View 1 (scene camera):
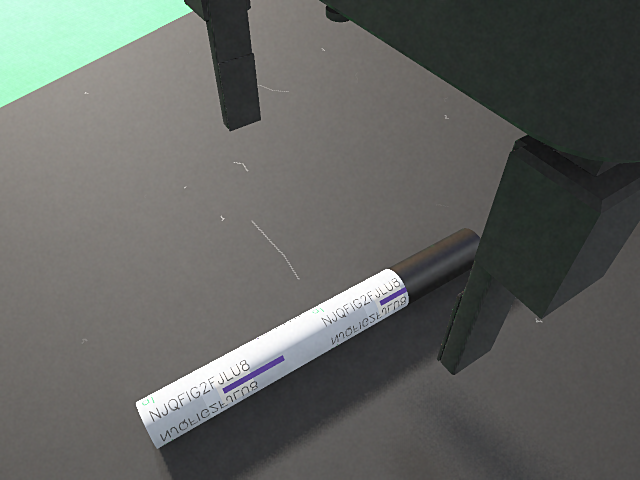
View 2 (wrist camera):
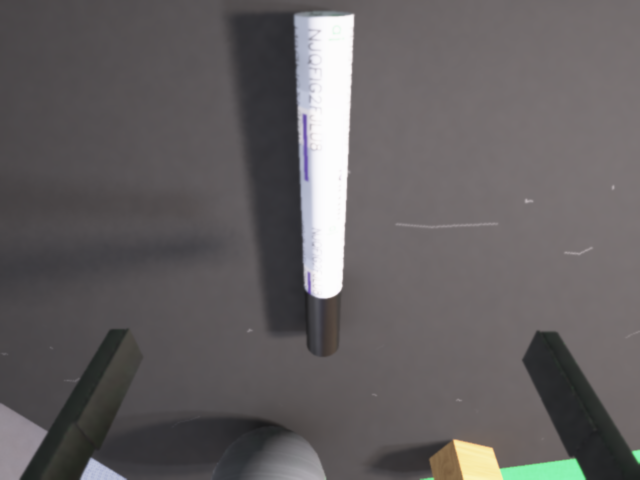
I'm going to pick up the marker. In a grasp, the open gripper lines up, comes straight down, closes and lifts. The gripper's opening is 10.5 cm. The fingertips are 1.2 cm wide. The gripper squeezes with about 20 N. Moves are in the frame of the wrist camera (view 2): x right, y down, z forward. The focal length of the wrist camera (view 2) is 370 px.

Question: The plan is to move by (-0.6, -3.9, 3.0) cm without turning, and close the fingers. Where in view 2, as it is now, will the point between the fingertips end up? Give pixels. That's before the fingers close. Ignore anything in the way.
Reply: (311, 207)

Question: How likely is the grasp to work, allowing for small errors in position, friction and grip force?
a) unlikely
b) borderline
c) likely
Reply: a
